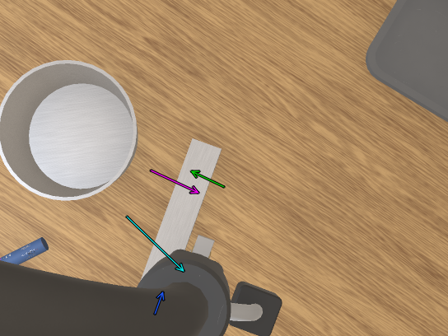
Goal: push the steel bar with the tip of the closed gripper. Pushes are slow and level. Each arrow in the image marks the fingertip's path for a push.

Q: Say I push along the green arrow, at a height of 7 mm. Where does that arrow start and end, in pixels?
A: From (223, 186) to (191, 171)

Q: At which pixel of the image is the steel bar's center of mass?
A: (180, 218)

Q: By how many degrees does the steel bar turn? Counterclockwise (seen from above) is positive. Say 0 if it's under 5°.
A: 18
